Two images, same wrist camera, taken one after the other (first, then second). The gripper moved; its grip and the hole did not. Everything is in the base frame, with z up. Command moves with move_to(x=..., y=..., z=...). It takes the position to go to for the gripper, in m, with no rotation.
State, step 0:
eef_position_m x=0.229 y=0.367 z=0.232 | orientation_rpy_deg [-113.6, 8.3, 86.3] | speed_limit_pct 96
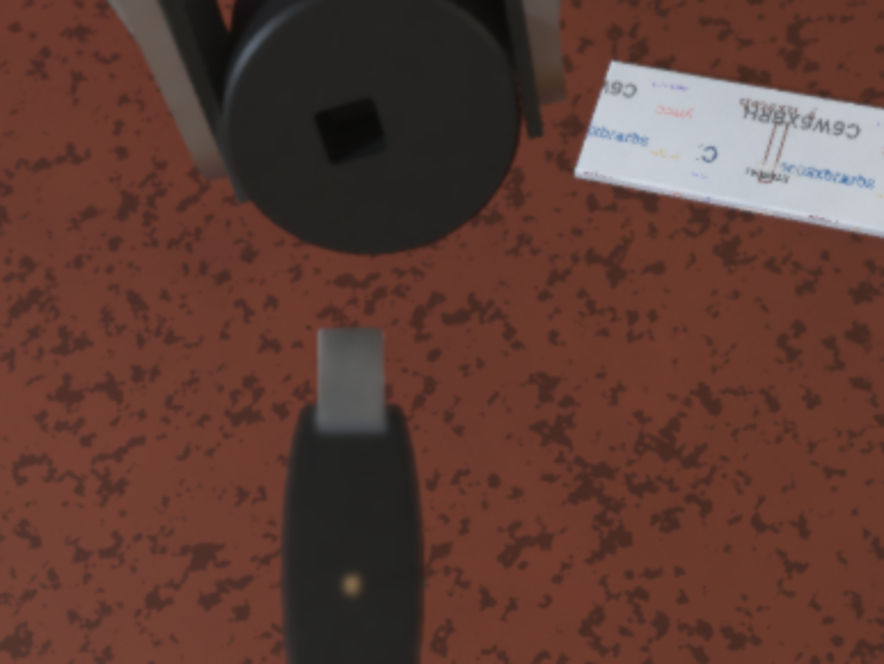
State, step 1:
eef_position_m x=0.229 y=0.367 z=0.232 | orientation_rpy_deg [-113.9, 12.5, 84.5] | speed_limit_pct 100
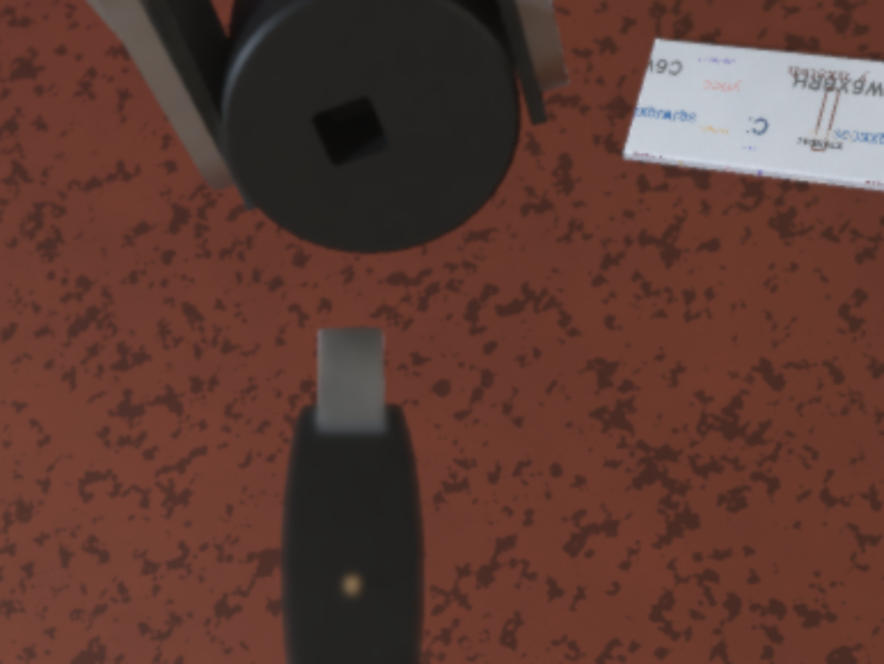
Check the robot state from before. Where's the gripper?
x=0.229 y=0.367 z=0.232
